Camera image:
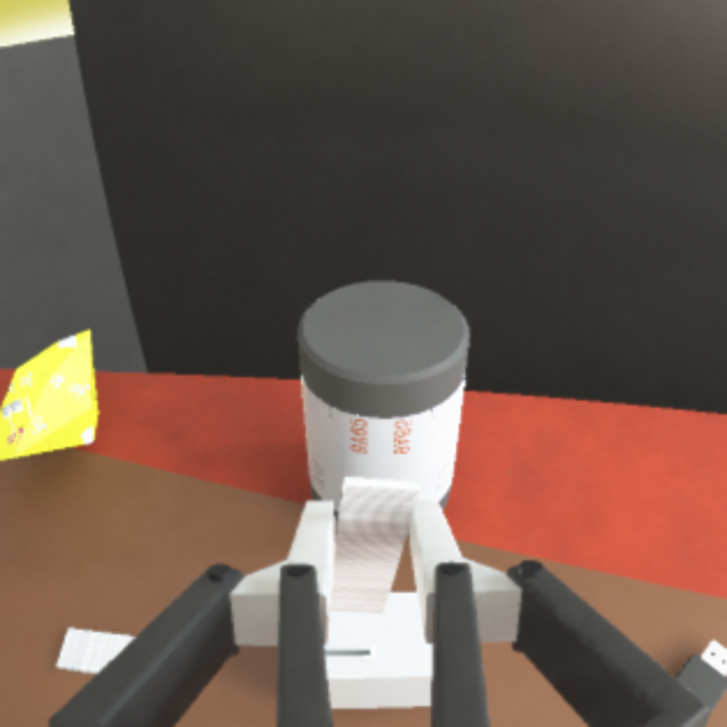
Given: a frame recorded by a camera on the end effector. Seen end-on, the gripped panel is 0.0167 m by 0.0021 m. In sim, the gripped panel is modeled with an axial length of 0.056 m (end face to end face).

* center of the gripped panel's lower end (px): [353, 609]
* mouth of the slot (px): [344, 652]
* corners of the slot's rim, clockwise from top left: [317, 649], [370, 649], [370, 655], [317, 656]
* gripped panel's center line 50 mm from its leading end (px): [378, 501]
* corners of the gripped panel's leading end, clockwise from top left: [324, 604], [382, 607], [383, 613], [323, 610]
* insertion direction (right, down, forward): [0.00, 0.67, 0.74]
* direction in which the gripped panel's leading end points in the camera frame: [-0.12, 0.64, 0.76]
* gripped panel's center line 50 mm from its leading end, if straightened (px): [350, 494]
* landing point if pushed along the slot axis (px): [355, 662]

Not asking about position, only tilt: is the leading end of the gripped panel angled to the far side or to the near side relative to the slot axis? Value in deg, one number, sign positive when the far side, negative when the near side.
2

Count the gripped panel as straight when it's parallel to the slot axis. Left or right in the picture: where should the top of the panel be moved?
Left

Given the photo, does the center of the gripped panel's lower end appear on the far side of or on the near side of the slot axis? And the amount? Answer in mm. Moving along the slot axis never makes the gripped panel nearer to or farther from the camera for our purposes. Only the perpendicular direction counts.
near side, 3.6 mm

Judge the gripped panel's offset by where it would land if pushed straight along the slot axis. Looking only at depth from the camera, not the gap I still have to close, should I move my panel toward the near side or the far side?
Toward the far side.
